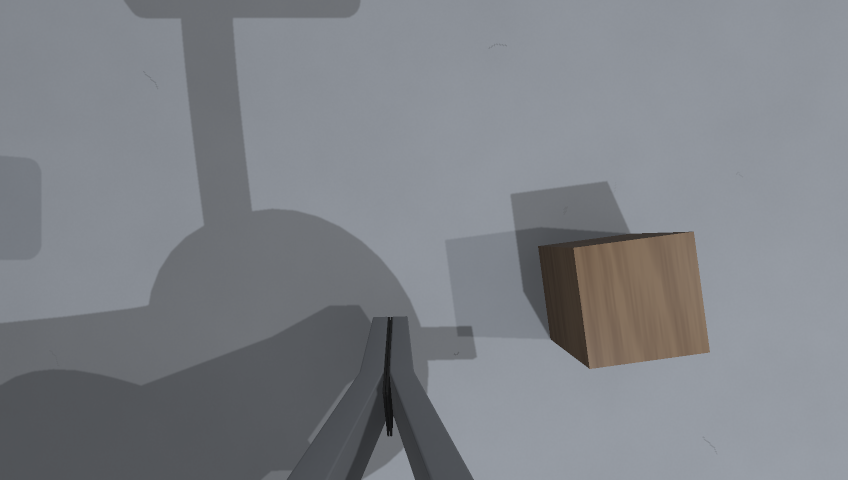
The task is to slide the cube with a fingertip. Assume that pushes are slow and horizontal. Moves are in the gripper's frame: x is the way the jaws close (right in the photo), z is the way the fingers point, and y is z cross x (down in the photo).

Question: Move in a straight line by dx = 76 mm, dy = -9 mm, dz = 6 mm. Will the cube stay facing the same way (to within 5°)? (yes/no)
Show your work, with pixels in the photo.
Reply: The push goes from [392, 339] to [616, 301].
In the photo, it goes mostly right.
The center of mass is at [612, 292]. Projected to the push's height, it's at [605, 290].
The push's line passes below the center of mass.
Pushing right, below the center of mass, turns it counterclockwise.
Answer: no
